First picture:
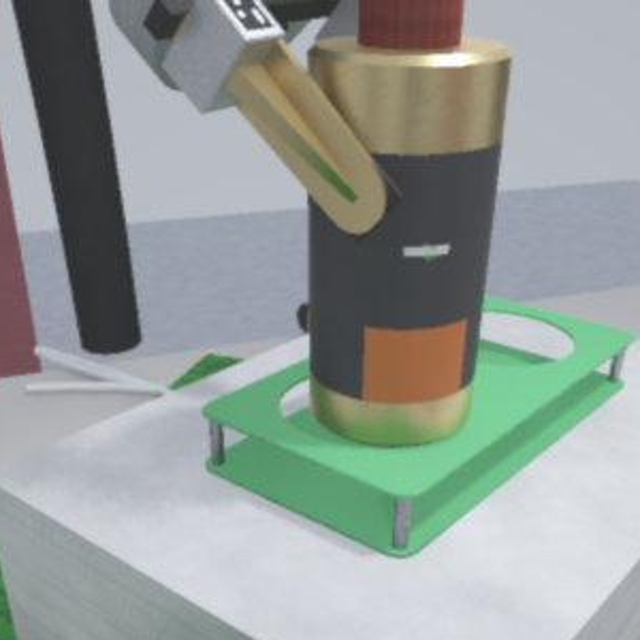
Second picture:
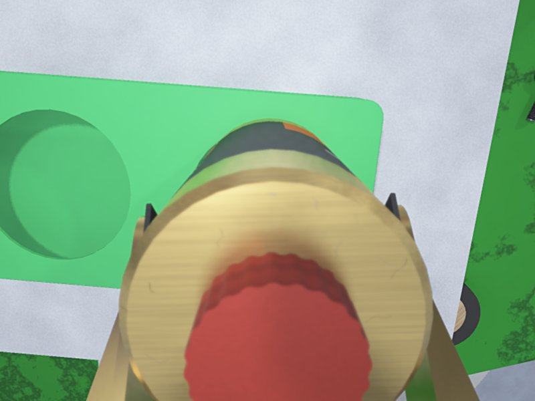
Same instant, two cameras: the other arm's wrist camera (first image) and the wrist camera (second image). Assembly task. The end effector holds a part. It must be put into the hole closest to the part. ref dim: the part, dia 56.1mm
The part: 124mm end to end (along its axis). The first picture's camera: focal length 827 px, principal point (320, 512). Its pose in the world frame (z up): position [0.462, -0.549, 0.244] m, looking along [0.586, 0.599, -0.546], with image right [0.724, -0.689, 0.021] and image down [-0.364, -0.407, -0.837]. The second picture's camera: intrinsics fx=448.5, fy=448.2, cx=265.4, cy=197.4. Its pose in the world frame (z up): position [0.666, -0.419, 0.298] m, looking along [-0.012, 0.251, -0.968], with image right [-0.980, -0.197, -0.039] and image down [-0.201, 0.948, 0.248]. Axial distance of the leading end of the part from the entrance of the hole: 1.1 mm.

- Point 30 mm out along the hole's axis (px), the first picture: (376, 323)
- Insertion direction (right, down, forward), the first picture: [-0.02, 0.84, 0.55]
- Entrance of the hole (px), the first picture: (371, 404)
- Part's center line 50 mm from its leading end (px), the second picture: (271, 221)
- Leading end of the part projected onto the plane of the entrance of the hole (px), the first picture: (389, 412)
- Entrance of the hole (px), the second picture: (265, 204)
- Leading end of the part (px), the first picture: (389, 409)
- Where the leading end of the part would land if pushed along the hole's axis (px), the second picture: (270, 185)
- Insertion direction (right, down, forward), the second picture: [0.04, -0.25, 0.97]

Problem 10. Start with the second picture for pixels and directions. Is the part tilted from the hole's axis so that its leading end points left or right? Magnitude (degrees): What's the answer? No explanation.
Left, 2°

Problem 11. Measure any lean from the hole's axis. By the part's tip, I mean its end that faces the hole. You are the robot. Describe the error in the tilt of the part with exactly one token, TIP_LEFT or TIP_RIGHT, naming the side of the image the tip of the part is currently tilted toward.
TIP_LEFT
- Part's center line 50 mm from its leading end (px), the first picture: (396, 269)
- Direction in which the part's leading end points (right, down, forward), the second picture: [0.00, -0.25, 0.97]

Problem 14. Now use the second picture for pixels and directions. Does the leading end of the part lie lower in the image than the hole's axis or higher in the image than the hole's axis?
Higher

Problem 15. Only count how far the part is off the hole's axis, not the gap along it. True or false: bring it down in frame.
True
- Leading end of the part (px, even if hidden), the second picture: (269, 185)
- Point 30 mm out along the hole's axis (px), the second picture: (262, 226)

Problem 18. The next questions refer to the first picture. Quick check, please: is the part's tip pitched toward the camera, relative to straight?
No
